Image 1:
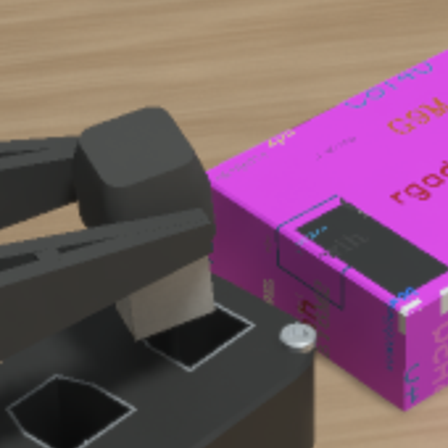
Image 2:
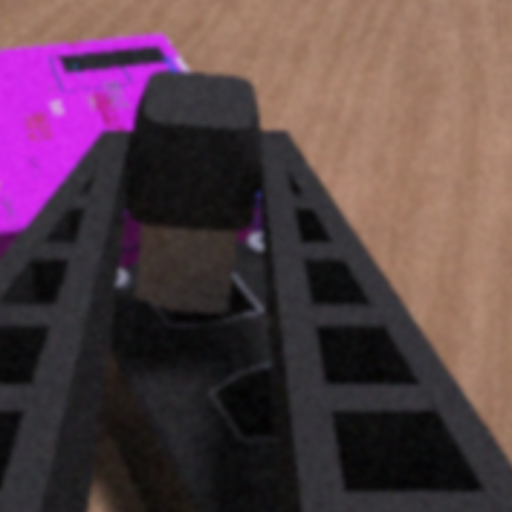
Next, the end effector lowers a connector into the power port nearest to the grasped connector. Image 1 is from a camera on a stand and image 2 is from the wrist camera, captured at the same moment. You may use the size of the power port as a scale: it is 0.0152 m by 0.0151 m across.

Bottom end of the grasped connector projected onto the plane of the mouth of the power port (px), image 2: (183, 310)
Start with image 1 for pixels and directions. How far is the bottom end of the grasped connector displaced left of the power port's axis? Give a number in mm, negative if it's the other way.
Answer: 4.6
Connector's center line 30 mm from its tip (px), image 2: (197, 126)
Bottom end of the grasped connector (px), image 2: (182, 282)
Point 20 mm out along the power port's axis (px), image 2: (199, 194)
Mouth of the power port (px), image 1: (187, 328)
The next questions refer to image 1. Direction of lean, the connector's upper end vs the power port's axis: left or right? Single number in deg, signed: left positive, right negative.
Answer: 3.7
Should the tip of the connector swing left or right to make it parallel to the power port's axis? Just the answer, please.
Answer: Left
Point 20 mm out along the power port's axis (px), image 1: (183, 234)
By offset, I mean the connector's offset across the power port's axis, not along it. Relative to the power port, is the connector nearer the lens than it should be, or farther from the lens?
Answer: Farther
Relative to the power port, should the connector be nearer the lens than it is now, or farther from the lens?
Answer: Nearer
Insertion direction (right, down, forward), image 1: [-0.01, 0.79, 0.62]
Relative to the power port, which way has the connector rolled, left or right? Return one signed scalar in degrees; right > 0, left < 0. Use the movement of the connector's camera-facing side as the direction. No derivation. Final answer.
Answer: -23.4
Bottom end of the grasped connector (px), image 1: (158, 299)
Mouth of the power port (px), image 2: (200, 296)
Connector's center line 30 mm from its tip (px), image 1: (139, 168)
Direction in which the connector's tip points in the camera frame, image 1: [0.04, 0.70, 0.72]
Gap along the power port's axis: 5.7 mm
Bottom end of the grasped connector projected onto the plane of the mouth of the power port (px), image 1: (160, 325)
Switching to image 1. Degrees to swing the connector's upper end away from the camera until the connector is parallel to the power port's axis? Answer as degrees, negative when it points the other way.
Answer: 7.1
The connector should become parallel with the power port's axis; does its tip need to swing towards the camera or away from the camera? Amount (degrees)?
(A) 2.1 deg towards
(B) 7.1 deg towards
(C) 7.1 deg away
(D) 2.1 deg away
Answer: B
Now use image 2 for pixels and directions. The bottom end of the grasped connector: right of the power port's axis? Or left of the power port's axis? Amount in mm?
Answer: Left, 2.8 mm
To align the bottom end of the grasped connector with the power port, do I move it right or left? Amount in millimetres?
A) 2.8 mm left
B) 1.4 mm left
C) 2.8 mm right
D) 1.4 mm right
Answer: C
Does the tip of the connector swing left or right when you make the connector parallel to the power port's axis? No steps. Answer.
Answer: Right
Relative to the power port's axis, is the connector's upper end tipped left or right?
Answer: Right
